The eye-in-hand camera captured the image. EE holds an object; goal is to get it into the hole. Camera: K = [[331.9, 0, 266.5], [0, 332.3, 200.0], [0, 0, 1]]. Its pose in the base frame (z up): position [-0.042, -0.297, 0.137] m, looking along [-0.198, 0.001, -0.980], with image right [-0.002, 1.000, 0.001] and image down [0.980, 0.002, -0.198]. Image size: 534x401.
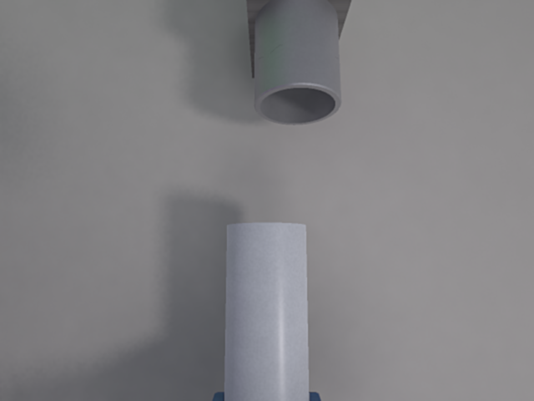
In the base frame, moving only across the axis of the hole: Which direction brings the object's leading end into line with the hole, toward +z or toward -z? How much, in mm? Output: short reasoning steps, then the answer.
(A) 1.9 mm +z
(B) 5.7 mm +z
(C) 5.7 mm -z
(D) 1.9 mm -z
Move to the right ≈ 10.4 mm, along [0.00, 1.00, 0.05]
Move away from the viewer ≈ -1.4 mm, along [0.00, 0.05, -1.00]
z: 10.4 × 0.05 + -1.4 × -1.0 = 1.9 mm
So: A

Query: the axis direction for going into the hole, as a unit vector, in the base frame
[-1.00, 0.00, 0.00]

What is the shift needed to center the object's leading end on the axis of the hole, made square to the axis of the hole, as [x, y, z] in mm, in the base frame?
[0.0, 10.3, 1.9]

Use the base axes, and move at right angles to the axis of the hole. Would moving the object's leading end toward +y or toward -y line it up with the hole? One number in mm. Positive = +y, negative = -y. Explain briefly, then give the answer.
Move to the right ≈ 10.4 mm, along [0.00, 1.00, 0.05]
Move away from the viewer ≈ -1.4 mm, along [0.00, 0.05, -1.00]
y: 10.4 × 1.0 + -1.4 × 0.05 = 10.3 mm
So: 10.3

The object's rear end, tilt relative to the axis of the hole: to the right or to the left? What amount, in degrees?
0°

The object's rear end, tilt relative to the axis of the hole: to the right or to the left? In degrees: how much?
0°
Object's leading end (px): (266, 225)
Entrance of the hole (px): (297, 107)
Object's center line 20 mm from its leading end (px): (266, 290)
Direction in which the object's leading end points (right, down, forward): [0.00, -0.99, 0.14]
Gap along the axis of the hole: 39.8 mm
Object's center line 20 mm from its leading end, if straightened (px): (266, 290)
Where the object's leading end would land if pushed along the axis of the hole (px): (266, 110)
